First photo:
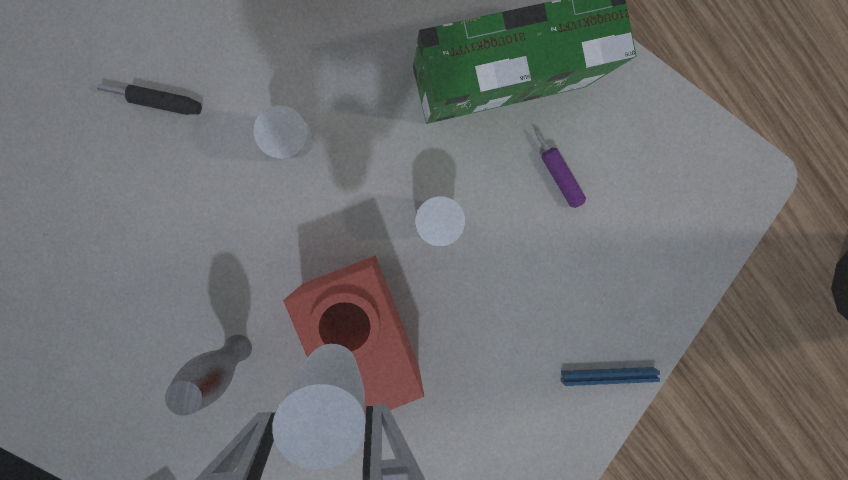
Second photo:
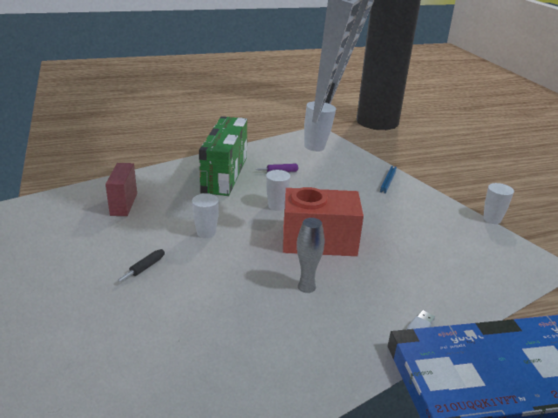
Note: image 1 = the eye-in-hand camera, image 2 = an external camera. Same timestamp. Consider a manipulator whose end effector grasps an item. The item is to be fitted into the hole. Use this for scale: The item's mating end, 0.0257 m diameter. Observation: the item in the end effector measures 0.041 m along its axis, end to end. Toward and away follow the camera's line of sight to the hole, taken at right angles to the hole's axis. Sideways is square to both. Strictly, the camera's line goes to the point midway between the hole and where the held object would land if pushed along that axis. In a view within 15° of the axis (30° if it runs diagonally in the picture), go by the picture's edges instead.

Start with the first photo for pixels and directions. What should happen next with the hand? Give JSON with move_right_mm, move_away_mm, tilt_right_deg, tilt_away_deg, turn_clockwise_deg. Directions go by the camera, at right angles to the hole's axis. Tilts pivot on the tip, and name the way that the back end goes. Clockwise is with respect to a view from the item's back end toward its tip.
{"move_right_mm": -0.7, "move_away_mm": -0.5, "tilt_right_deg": -4, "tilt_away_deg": -3, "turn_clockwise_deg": 0}
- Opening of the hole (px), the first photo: (344, 327)
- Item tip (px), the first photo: (331, 367)
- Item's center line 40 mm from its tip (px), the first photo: (320, 426)
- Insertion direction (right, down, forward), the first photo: [-0.08, -0.07, 0.99]
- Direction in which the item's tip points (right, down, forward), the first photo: [-0.13, -0.14, 0.98]
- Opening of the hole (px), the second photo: (309, 195)
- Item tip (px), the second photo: (314, 147)
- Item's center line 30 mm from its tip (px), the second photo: (319, 117)
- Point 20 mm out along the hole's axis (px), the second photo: (310, 178)
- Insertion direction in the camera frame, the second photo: [-0.04, 0.85, 0.52]
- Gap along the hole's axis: 53.8 mm
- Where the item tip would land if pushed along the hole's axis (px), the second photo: (310, 195)
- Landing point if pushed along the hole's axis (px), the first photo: (345, 328)
